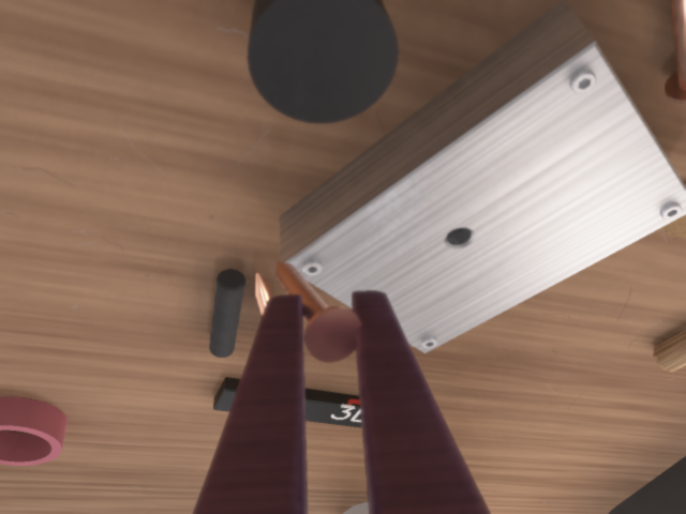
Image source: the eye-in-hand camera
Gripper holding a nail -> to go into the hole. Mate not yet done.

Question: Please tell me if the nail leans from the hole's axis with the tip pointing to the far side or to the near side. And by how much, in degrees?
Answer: 25° to the far side

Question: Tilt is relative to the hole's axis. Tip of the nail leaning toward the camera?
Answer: No

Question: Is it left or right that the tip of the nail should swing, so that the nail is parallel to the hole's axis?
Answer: Right

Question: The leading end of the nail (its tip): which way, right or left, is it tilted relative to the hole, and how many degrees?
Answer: Left, 19°

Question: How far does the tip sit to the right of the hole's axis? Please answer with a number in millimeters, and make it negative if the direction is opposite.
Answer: -45

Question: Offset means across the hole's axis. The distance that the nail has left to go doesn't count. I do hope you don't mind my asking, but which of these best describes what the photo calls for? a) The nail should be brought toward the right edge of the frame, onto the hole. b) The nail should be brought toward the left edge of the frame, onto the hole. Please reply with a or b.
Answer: a

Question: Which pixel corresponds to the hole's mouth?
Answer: [459, 238]

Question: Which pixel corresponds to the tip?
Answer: [278, 263]

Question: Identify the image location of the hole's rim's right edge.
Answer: [472, 236]

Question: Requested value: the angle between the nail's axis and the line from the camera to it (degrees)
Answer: 24

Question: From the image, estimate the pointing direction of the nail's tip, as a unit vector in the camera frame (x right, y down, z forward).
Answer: [-0.35, -0.33, 0.88]

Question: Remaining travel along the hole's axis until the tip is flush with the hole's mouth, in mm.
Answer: 2 mm

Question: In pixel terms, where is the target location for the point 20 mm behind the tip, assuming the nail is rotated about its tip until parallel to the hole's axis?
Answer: [280, 330]
